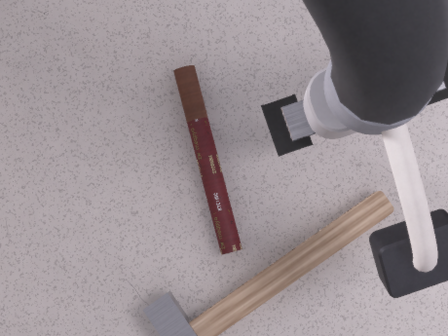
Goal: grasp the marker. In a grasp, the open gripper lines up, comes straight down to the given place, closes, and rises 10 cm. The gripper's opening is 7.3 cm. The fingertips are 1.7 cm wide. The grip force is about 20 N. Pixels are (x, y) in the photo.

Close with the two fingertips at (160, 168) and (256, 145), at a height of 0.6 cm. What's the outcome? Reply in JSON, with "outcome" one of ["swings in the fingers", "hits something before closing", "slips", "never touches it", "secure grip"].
{"outcome": "secure grip"}
